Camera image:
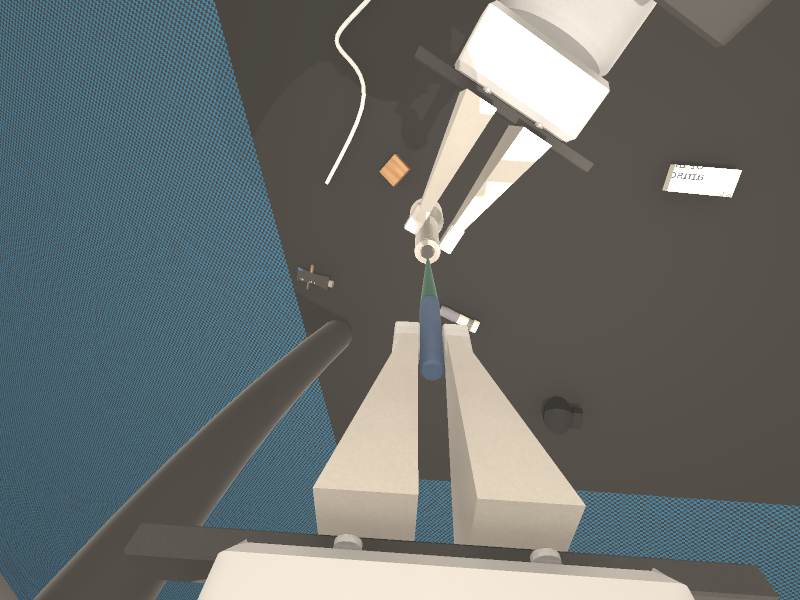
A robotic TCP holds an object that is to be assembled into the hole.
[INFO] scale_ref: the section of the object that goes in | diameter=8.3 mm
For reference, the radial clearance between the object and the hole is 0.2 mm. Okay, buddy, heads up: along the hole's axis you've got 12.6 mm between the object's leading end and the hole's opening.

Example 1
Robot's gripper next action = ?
It's lined up and straight, so push it straight in.

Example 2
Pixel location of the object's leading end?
(427, 259)

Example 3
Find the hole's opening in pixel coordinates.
(427, 251)

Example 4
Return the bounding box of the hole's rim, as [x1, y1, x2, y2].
[420, 244, 434, 258]

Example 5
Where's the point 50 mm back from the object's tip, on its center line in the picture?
(429, 299)

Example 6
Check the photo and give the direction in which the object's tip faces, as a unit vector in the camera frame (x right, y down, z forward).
[0.05, -0.46, 0.89]

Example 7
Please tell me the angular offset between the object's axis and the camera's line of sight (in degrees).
21°

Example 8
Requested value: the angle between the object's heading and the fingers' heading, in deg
0°

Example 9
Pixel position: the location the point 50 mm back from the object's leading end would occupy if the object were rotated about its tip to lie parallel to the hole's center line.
(429, 299)

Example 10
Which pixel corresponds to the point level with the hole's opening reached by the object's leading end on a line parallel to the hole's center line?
(427, 251)

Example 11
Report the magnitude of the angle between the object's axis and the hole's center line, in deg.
0°
